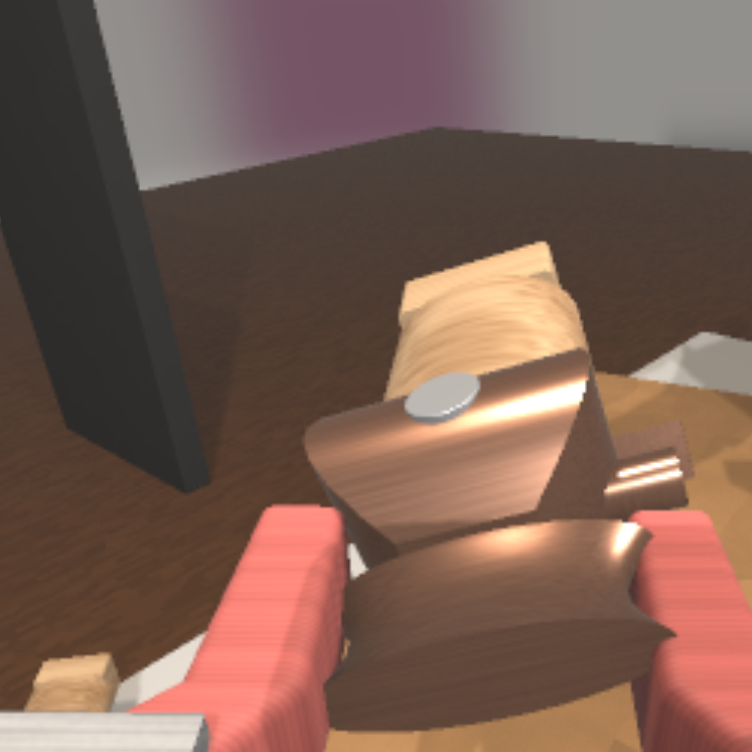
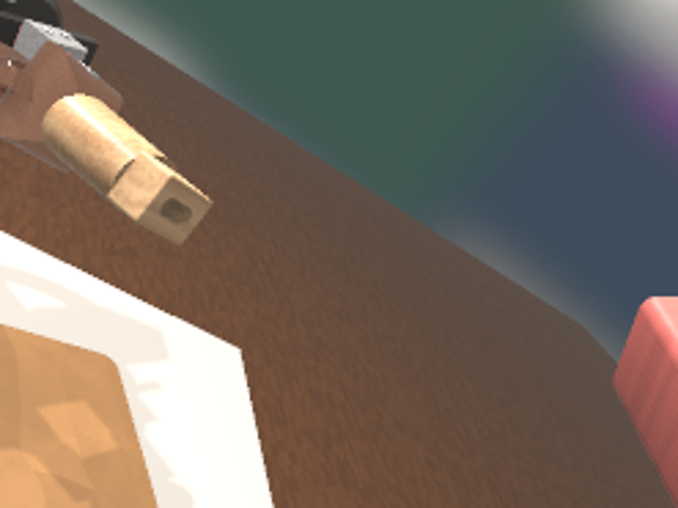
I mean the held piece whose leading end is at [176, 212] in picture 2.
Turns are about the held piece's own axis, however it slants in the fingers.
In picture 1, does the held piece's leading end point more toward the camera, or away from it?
Away
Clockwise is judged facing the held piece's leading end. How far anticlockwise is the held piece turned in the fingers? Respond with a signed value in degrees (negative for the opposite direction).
-18
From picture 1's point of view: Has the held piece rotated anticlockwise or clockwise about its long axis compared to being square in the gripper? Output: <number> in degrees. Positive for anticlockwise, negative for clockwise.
+18
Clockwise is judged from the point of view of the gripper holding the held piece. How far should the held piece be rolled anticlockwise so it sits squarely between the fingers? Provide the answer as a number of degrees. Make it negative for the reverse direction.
-18
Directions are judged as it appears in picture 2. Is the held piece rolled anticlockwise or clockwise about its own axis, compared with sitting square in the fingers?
Clockwise
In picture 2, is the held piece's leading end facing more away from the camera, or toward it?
Toward
